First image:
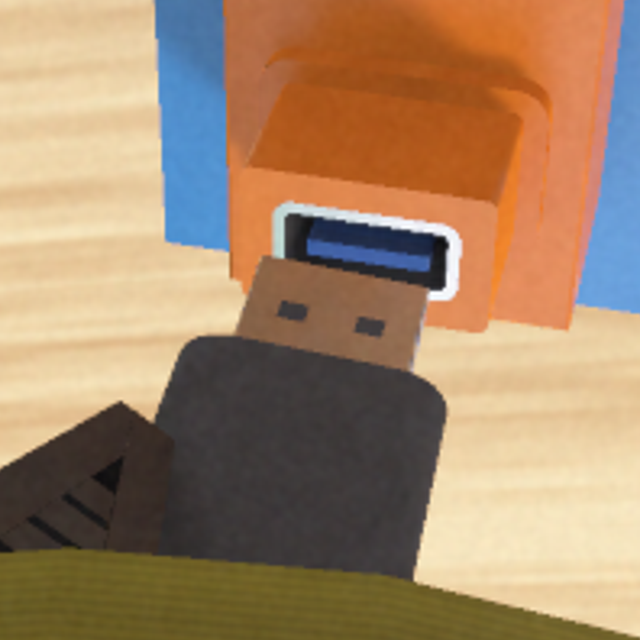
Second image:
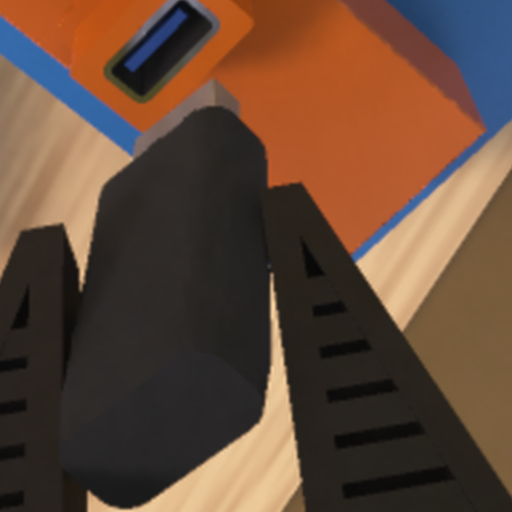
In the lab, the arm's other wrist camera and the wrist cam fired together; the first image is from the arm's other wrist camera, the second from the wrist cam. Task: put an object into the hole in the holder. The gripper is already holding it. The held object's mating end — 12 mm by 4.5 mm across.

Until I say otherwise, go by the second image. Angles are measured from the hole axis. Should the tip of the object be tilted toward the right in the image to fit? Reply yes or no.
no
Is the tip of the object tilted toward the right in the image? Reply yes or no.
yes
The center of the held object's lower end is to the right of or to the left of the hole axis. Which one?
right
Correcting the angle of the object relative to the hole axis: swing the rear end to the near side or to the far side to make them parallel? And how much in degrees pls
1.0° to the near side
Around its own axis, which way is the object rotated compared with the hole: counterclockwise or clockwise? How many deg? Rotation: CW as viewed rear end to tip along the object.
5.6° clockwise
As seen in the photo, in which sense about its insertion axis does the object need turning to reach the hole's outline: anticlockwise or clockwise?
anticlockwise
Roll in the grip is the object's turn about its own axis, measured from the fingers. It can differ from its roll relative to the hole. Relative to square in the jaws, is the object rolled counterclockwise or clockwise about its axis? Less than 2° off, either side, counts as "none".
counterclockwise
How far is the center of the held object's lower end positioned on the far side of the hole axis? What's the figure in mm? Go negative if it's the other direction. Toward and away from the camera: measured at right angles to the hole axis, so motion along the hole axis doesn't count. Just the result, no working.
3.7
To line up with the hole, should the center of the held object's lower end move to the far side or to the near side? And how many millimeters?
3.7 mm to the near side
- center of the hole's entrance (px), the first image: [365, 251]
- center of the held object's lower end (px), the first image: [342, 294]
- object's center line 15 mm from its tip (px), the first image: [301, 434]
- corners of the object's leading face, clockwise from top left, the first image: [261, 251], [430, 286], [421, 335], [256, 302]
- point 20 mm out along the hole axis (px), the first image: [303, 414]
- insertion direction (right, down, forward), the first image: [0.20, -0.63, 0.75]
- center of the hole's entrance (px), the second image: [161, 48]
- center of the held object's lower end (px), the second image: [187, 121]
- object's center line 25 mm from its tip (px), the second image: [177, 241]
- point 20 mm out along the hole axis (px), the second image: [160, 123]
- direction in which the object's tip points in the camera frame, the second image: [-0.03, -0.42, 0.91]
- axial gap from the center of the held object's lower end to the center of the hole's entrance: 12.0 mm
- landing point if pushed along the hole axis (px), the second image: [186, 76]
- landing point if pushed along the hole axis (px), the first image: [377, 202]
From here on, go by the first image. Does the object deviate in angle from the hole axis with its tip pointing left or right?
left
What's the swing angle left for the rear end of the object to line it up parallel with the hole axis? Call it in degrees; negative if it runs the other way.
3.0
